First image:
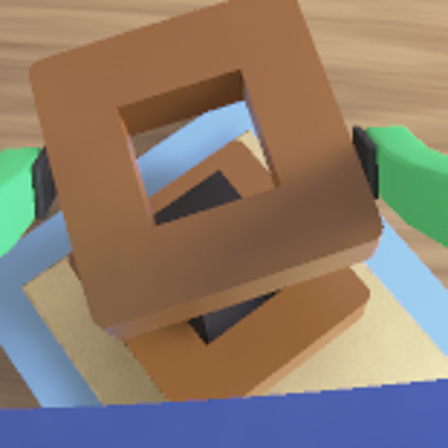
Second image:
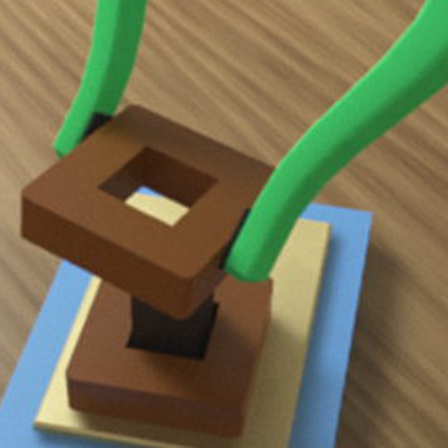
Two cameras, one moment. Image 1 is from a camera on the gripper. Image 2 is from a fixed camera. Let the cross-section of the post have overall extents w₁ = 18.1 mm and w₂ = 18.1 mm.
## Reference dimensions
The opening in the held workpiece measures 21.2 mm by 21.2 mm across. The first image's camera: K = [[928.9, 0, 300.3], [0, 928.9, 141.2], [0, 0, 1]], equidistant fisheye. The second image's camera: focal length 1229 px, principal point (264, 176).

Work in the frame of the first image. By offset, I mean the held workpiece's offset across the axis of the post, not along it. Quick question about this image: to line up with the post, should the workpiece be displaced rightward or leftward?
It should be displaced leftward.
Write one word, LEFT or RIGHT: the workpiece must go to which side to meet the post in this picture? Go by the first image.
LEFT
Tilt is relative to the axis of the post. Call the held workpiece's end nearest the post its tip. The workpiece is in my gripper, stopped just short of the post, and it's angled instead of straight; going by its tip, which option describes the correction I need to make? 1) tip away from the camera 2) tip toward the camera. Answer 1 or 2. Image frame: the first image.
2
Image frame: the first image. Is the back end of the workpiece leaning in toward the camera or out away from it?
toward
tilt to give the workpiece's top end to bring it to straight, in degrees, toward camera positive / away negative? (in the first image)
-5.3°
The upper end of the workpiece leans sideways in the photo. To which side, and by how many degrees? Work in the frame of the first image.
Left, 2.6°
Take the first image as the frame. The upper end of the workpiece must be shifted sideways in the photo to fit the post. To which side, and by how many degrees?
Right, 2.6°
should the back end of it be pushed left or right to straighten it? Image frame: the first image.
right
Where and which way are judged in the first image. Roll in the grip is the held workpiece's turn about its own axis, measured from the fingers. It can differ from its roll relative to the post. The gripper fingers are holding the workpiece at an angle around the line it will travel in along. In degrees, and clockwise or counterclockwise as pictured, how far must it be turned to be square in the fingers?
13.6 degrees, clockwise
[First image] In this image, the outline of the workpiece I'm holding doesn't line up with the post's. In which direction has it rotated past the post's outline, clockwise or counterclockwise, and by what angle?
Clockwise, 19.7°.
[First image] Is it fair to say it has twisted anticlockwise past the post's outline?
No
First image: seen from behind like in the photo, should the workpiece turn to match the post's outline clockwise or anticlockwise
anticlockwise
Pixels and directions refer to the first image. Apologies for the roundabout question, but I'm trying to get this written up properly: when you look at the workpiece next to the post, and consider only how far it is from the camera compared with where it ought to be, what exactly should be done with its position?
Move it closer to the camera
